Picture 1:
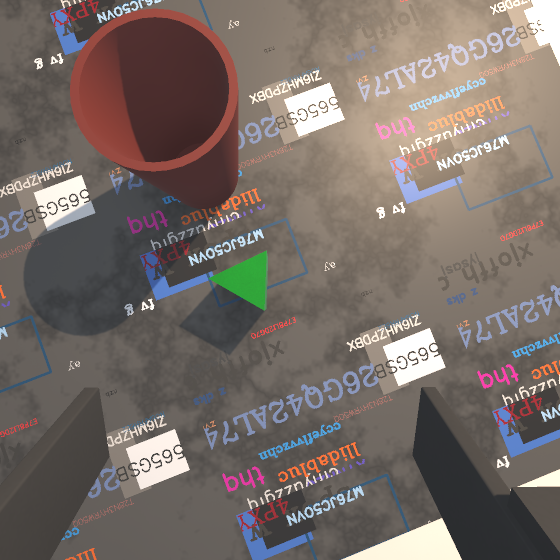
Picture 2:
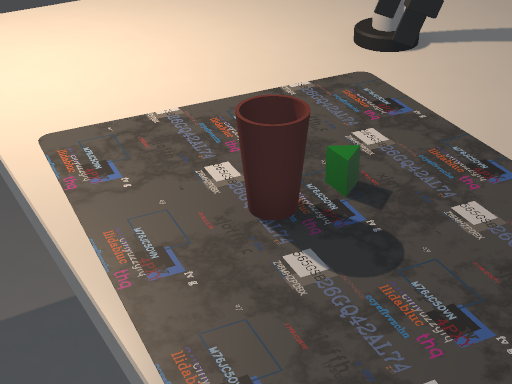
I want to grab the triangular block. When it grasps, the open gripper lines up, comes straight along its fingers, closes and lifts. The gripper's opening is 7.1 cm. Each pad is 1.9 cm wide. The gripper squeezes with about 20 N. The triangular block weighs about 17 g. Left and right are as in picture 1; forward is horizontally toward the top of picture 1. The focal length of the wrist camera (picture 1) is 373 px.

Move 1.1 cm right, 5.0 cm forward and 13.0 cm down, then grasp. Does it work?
No.
